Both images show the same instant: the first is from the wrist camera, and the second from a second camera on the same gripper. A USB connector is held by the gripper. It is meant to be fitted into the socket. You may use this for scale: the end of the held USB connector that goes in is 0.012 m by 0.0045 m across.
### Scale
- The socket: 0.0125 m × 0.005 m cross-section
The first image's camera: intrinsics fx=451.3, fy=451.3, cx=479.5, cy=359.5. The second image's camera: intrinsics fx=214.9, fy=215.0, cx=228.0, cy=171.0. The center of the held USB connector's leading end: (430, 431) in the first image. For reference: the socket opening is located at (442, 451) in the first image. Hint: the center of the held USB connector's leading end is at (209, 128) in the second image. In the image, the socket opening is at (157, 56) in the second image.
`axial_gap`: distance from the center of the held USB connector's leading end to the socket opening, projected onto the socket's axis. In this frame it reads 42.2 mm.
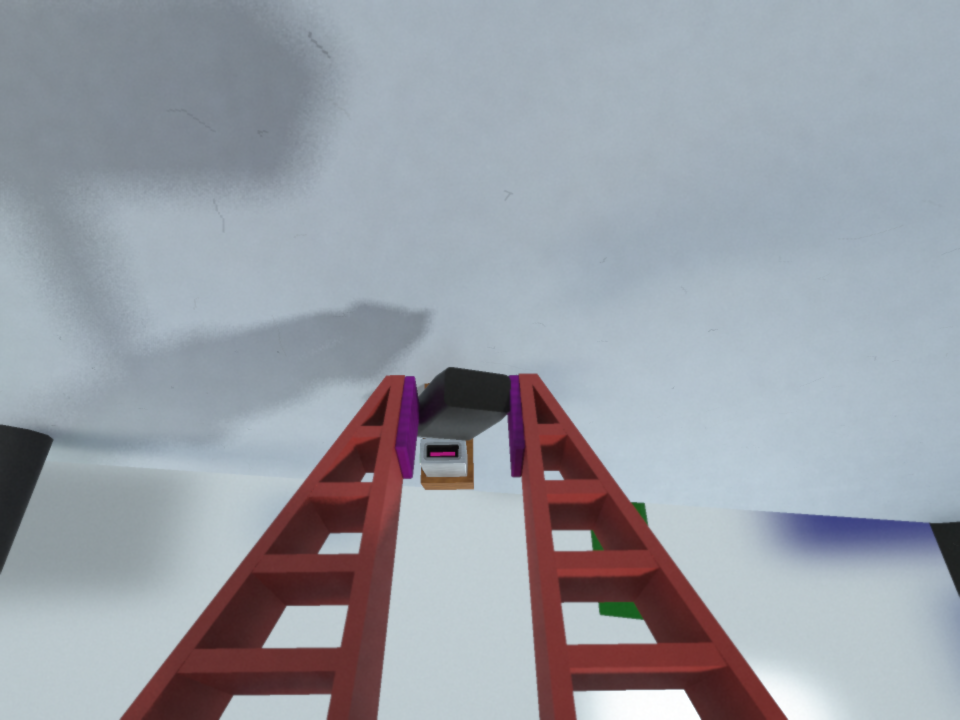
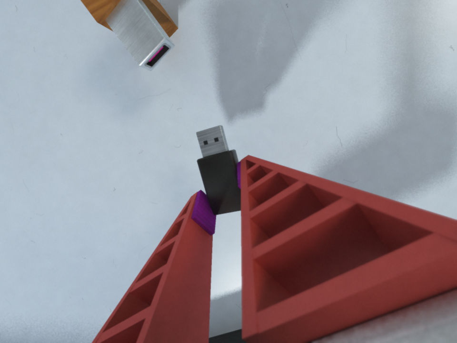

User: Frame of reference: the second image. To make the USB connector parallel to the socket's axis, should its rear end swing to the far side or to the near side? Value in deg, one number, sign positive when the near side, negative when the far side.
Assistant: 4
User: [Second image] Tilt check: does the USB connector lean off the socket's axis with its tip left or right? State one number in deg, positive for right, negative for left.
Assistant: 22
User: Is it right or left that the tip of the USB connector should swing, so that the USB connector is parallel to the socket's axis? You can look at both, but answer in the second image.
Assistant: left
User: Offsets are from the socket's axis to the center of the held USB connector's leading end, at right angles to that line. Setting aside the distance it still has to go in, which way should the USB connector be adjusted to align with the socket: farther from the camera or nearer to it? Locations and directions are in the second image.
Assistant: Farther
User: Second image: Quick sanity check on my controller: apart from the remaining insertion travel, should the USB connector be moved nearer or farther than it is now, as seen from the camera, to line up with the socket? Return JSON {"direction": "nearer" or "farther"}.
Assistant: {"direction": "farther"}
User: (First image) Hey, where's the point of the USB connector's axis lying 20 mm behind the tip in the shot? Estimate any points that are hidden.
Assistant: (451, 413)
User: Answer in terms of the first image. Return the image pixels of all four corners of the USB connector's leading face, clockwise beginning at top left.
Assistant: (411, 422), (449, 425), (449, 440), (410, 437)
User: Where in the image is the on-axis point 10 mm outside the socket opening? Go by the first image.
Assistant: (440, 444)
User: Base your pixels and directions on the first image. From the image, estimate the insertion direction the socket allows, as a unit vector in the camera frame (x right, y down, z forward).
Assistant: [0.00, 0.42, 0.91]
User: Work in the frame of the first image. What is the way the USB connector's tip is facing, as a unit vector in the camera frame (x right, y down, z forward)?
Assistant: [-0.37, 0.37, 0.85]
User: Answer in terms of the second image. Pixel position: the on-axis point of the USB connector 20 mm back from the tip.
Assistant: (220, 170)
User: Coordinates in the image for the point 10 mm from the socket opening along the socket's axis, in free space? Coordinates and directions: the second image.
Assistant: (170, 73)
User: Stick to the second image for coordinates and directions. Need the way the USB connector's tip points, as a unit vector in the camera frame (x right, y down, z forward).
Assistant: [-0.26, -0.96, -0.12]
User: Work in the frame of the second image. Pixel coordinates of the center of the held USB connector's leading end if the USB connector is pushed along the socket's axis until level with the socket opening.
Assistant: (153, 52)
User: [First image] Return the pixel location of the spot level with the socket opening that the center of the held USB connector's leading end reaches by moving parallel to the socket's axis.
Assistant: (441, 462)
